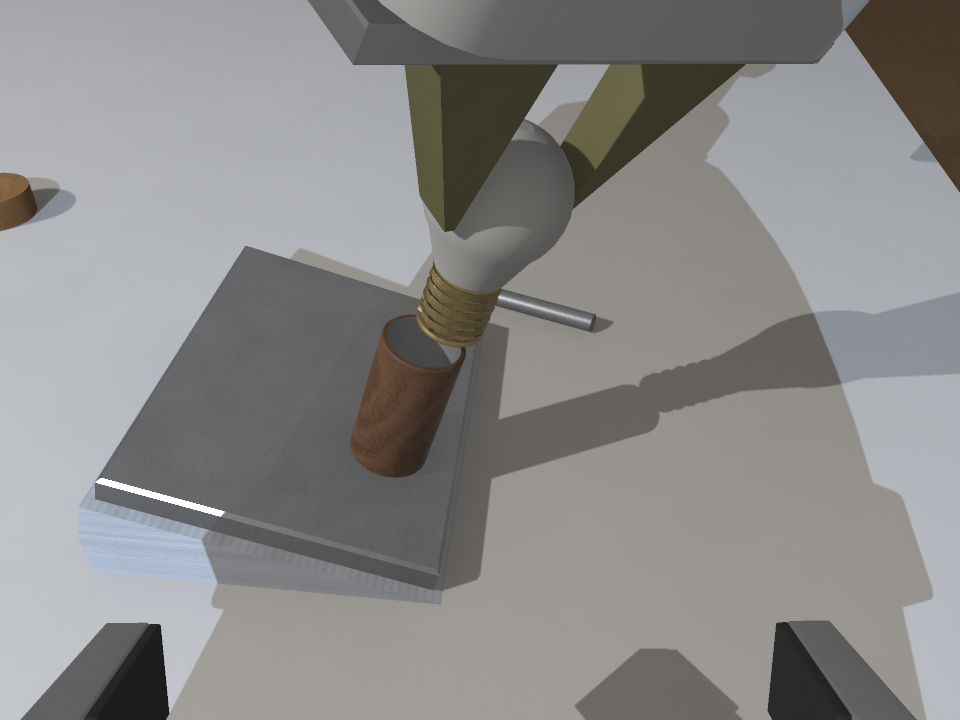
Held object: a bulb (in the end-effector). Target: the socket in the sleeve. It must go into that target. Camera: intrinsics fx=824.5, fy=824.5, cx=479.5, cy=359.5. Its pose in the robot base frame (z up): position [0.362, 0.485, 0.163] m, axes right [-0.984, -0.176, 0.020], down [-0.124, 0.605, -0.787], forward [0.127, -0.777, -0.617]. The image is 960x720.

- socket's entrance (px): (424, 341)
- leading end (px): (449, 325)
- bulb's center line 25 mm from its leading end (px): (481, 239)
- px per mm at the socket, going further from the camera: 2.6
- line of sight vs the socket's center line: 52°
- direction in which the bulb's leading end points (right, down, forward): [-0.30, 0.73, 0.62]
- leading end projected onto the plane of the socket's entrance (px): (446, 331)

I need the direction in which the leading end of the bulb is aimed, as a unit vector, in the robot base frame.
[0.29, 0.01, -0.96]

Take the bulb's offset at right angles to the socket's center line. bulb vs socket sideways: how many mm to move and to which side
4 mm, left

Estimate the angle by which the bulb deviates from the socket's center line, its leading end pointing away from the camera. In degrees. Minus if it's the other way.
1

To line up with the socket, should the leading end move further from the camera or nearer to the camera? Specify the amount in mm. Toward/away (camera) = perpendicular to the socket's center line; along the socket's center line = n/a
nearer, 6 mm

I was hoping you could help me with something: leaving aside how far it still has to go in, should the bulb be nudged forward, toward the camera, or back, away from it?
forward

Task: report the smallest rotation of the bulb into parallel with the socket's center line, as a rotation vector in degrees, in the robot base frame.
[1, 1, 0]

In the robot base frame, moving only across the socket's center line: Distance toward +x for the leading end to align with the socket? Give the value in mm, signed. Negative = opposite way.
4

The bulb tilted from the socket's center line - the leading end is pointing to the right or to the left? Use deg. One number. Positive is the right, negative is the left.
-1

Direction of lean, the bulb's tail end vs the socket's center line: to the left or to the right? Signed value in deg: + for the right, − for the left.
1

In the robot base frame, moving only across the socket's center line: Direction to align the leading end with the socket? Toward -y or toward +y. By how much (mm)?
+y, 6 mm
